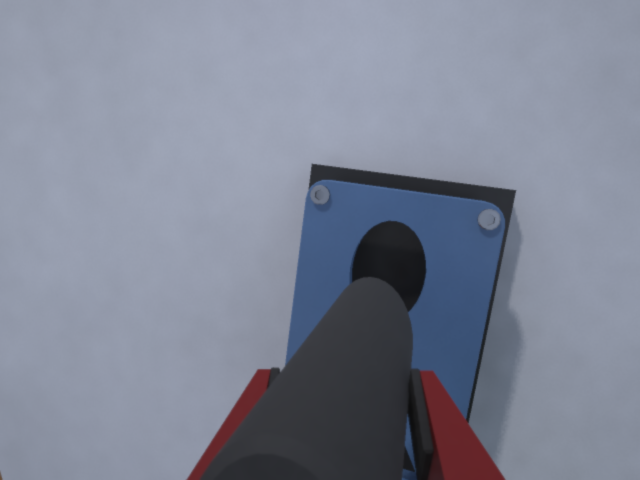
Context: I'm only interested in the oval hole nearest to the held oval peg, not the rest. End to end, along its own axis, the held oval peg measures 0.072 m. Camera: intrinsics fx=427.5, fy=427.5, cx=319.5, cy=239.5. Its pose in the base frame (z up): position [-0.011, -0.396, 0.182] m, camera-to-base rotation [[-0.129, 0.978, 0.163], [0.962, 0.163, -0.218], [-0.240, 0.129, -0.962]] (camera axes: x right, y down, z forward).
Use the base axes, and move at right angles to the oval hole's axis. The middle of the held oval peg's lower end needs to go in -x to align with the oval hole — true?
Yes
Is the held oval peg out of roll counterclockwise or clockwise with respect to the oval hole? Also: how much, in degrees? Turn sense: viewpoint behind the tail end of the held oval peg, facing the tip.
7.9 degrees counterclockwise
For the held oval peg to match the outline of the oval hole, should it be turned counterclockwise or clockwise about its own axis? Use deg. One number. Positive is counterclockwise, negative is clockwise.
-7.9
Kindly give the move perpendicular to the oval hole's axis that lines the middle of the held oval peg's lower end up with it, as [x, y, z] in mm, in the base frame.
[-8.4, -0.7, 0.0]
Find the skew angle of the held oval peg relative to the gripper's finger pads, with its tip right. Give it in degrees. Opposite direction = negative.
+10.8
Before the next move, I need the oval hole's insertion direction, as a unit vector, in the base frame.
[0.00, 0.00, -1.00]
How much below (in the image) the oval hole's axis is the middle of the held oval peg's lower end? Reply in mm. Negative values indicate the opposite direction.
+8
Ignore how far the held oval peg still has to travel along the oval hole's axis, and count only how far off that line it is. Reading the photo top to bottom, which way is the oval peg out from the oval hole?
Toward the bottom
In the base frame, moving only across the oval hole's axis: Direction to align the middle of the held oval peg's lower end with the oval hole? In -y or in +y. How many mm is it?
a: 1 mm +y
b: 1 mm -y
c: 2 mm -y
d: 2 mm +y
b
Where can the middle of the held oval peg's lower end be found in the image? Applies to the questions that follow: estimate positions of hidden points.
(370, 339)
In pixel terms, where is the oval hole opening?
(386, 274)
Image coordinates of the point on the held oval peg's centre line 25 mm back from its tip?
(354, 383)
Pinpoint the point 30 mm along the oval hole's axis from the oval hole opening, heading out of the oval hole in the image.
(377, 296)
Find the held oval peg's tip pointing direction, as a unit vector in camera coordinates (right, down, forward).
[0.24, -0.13, 0.96]
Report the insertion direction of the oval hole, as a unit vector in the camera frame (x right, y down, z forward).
[0.24, -0.13, 0.96]
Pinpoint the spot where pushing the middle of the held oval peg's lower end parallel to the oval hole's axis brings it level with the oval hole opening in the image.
(385, 298)
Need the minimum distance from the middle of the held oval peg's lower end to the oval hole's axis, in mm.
8
